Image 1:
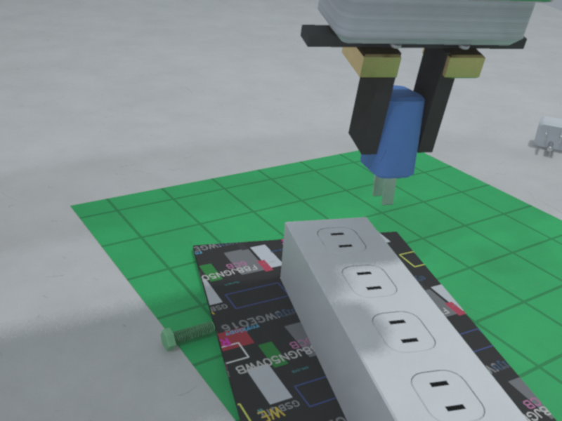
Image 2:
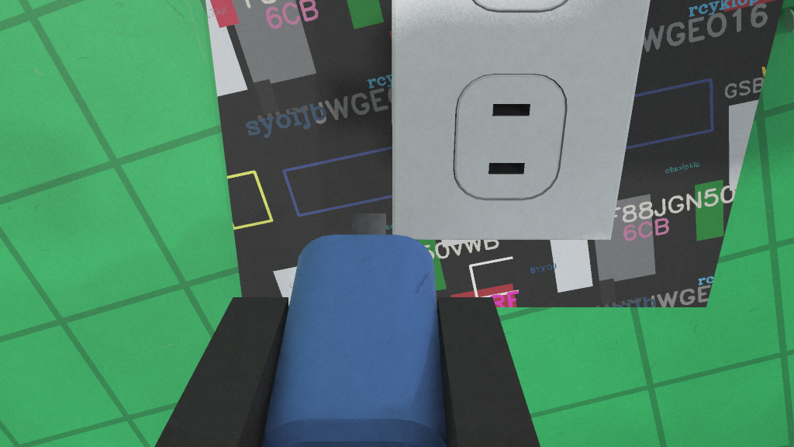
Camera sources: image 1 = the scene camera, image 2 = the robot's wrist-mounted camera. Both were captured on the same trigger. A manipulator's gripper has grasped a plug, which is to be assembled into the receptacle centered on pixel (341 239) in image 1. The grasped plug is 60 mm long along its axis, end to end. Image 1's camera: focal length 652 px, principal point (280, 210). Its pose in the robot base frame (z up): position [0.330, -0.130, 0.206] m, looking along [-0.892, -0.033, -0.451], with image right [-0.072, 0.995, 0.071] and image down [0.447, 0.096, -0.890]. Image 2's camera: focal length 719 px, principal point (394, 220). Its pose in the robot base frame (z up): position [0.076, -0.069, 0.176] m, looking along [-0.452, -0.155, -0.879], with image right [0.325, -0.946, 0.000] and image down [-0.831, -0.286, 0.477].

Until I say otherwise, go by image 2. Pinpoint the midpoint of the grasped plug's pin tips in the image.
(370, 243)

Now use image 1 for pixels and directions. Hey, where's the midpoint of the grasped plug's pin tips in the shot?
(382, 200)

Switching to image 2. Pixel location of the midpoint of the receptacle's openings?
(508, 139)

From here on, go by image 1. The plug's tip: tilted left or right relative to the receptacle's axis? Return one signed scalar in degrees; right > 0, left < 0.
+1

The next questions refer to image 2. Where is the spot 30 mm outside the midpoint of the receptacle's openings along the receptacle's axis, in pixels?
(534, 208)

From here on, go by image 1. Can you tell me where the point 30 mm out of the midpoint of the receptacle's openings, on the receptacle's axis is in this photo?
(348, 188)

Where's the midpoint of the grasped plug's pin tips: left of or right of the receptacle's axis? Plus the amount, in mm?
18.5 mm right

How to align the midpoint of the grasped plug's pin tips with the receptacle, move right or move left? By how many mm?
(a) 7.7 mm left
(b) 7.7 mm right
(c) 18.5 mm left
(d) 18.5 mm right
c

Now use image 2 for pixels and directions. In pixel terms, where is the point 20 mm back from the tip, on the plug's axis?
(366, 308)

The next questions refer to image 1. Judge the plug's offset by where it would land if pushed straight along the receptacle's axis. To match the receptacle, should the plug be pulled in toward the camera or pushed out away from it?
Pulled in

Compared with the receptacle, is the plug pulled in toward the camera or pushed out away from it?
Pushed out

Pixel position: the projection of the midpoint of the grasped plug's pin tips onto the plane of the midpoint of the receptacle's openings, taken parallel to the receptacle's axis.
(378, 222)

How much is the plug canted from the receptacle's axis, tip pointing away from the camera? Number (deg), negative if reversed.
-3

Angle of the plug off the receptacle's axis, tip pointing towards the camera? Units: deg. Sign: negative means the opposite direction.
+3

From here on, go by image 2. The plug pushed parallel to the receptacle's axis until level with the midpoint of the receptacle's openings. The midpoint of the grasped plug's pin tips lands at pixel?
(372, 210)

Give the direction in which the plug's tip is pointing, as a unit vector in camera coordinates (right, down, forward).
[0.00, -0.53, 0.85]

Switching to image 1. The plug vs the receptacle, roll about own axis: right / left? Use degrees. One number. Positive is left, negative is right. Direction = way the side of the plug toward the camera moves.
0

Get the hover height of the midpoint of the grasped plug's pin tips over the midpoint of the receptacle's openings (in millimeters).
13.7

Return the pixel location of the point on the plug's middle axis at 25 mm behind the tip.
(387, 156)

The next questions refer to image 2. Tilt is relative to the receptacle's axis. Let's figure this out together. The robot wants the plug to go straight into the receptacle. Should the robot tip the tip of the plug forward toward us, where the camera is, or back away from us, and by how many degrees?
Back away from us, 4 degrees.

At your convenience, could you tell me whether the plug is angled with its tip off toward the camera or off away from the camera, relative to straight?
Toward
